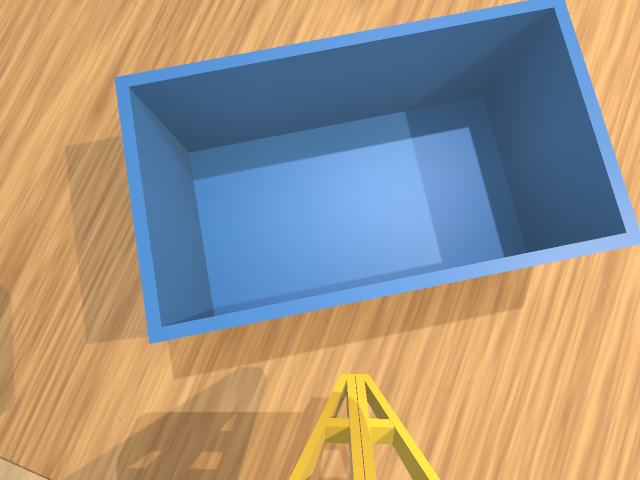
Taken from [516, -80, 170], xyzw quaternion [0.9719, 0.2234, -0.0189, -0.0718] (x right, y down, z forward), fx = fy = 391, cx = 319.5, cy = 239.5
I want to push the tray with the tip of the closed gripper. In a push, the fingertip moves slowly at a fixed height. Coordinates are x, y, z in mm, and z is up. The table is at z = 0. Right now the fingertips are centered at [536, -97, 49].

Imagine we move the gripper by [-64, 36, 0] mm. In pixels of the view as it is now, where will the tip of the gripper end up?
[221, 183]

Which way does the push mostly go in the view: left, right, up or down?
up

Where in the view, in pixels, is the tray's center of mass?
[358, 189]

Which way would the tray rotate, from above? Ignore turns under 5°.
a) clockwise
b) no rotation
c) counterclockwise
a

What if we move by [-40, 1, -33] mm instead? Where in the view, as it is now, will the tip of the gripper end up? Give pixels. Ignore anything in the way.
[256, 314]

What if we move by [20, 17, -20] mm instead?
[422, 349]
